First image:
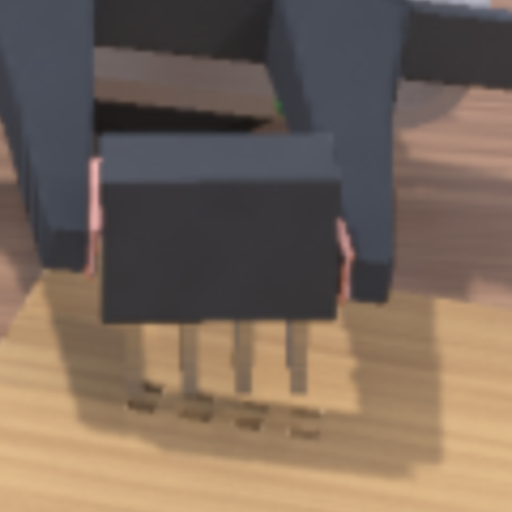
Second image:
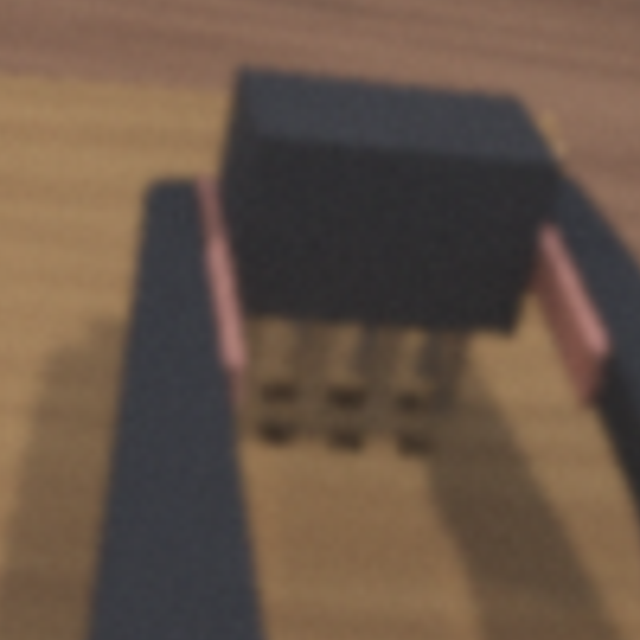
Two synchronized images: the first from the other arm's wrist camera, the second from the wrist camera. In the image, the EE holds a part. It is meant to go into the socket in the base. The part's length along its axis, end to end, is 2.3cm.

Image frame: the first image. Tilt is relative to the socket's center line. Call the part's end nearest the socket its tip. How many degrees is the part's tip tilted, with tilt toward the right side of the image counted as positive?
6°

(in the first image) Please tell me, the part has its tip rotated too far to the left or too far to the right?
Too far to the right.

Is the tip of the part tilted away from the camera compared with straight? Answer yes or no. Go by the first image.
yes

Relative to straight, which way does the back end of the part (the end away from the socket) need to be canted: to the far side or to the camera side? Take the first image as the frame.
Far side

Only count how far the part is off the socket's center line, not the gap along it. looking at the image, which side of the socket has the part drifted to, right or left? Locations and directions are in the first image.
left

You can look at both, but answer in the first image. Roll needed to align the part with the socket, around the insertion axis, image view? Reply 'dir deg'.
cw 10

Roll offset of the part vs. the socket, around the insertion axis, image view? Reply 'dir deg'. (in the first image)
ccw 10
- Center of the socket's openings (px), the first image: [225, 408]
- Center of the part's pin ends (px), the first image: [215, 378]
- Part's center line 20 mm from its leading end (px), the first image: [217, 182]
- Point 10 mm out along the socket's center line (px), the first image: [239, 310]
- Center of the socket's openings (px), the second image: [311, 414]
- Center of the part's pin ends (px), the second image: [333, 387]
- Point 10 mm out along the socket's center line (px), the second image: [324, 308]
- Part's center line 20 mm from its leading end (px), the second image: [390, 144]
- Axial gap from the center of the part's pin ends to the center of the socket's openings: 2.9 mm
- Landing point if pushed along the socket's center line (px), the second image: [329, 416]
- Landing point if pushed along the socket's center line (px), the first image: [211, 406]

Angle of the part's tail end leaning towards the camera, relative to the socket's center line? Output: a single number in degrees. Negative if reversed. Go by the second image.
-7
